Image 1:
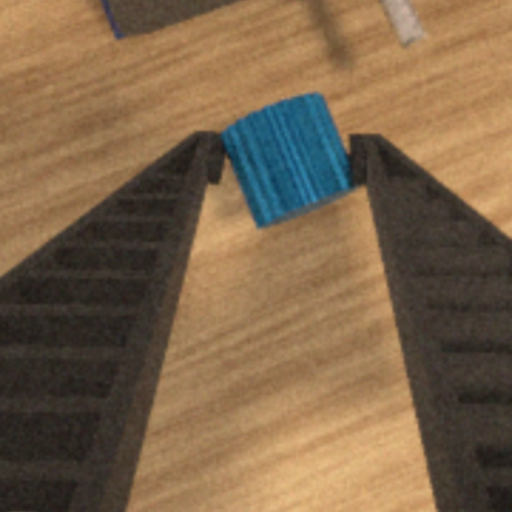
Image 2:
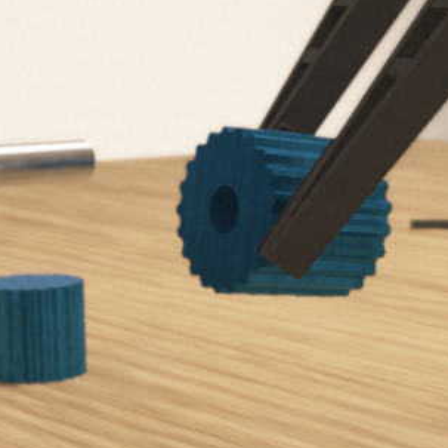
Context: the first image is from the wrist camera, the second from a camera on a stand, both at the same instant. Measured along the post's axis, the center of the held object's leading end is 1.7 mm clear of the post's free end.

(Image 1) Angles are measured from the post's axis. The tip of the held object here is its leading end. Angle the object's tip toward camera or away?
away
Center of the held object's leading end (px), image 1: [271, 115]
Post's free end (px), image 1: [416, 44]
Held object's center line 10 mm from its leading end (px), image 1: [290, 162]
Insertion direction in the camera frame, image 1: [-0.37, -0.89, 0.27]
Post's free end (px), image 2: [88, 159]
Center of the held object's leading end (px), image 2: [223, 209]
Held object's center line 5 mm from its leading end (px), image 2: [254, 212]
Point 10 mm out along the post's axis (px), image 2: [147, 155]
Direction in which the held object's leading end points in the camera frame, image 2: [-0.76, -0.04, -0.65]
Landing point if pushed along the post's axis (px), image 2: [213, 210]
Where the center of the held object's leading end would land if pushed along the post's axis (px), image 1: [267, 108]
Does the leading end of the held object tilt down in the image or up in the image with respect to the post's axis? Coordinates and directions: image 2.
Up
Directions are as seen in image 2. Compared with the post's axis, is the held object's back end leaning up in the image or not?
No
